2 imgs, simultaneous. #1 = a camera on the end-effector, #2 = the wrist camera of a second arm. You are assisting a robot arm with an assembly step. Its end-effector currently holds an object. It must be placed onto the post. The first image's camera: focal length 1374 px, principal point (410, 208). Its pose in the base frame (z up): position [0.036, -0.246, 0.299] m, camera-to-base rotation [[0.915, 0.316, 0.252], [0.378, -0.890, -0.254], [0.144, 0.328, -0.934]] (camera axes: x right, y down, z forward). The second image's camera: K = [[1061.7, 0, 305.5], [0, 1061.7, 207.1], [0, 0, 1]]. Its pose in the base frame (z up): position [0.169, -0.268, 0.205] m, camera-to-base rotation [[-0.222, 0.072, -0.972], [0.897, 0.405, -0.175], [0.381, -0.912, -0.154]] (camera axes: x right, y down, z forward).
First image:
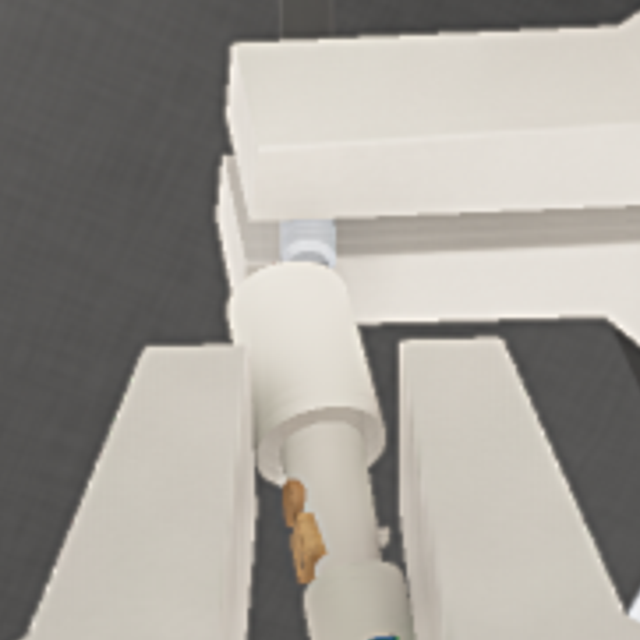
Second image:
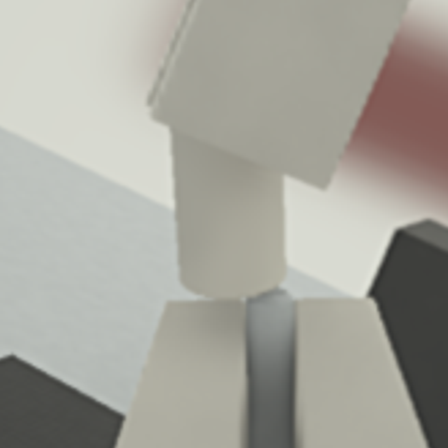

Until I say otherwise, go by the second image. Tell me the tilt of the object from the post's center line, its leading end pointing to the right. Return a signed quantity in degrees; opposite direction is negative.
1
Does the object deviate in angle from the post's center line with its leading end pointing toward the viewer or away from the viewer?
Away
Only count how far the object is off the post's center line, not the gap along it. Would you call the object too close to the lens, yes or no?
No
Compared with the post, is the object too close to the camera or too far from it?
Too far
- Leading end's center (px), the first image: (287, 301)
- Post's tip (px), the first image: (308, 265)
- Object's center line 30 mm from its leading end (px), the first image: (350, 573)
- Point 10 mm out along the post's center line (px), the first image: (309, 343)
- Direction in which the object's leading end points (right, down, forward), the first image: [-0.23, -0.68, 0.69]
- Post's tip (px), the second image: (269, 291)
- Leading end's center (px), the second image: (233, 278)
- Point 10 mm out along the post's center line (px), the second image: (268, 198)
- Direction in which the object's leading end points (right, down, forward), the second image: [0.02, 0.95, 0.32]
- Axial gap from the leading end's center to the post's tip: 1.1 mm
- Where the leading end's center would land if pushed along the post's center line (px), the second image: (233, 288)
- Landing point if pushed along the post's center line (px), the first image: (287, 293)
